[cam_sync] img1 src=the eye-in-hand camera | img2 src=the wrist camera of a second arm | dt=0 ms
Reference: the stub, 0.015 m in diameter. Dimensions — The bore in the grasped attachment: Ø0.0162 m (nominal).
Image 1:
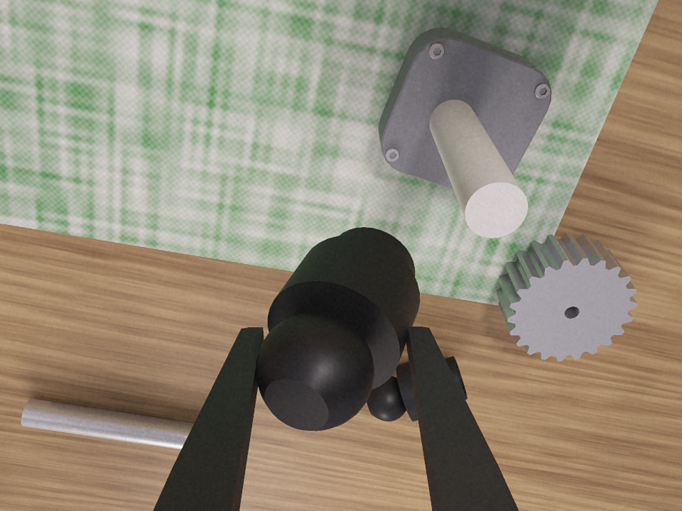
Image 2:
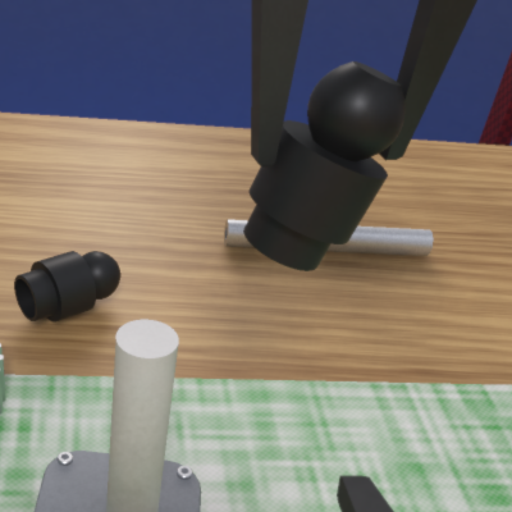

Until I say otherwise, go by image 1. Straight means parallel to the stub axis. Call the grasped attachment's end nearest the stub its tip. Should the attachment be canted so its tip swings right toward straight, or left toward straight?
Left
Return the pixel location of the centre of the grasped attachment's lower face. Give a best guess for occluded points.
(371, 266)
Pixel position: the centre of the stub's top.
(496, 210)
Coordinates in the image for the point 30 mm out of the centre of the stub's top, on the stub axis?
(530, 280)
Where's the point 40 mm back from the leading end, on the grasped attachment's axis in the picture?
(300, 397)
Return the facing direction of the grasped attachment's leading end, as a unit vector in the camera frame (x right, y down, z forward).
[0.32, -0.51, 0.80]
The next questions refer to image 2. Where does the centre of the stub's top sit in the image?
(147, 338)
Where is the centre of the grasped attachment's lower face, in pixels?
(280, 248)
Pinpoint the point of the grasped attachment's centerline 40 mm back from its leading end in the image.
(372, 81)
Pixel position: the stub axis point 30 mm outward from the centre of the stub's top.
(157, 226)
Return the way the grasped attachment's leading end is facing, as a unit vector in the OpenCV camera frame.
[-0.38, 0.76, 0.53]
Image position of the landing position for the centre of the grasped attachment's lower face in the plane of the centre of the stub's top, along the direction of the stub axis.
(265, 319)
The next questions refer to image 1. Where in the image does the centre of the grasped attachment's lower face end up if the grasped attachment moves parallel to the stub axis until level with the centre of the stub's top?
(366, 220)
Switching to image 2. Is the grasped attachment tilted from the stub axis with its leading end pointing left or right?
Left
